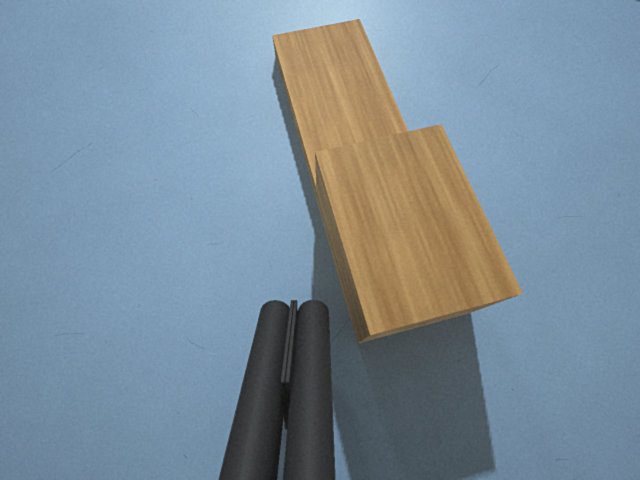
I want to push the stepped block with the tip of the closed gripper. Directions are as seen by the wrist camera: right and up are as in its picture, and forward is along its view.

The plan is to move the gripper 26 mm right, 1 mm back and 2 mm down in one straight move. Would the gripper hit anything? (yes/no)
yes
